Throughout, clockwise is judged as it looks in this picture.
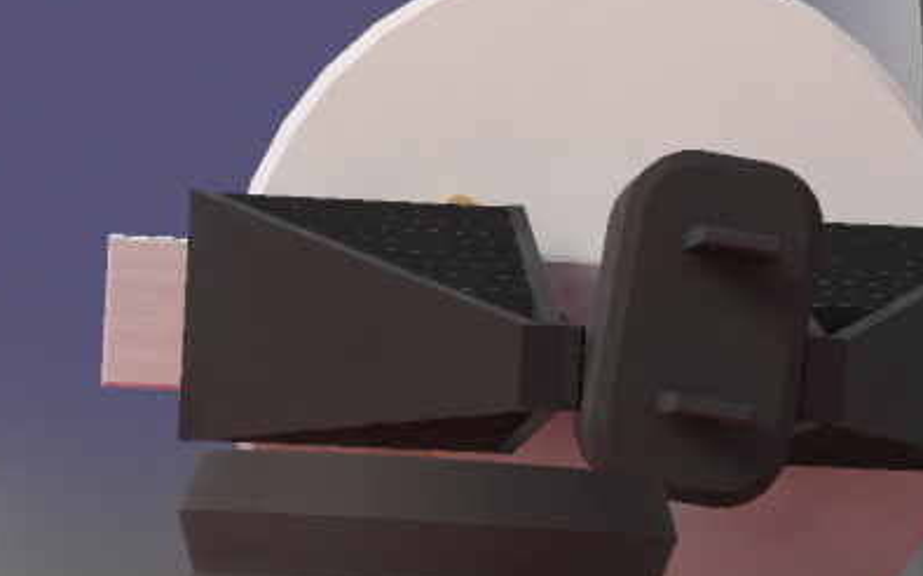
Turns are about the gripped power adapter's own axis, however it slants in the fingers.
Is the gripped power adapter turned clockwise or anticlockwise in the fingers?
clockwise
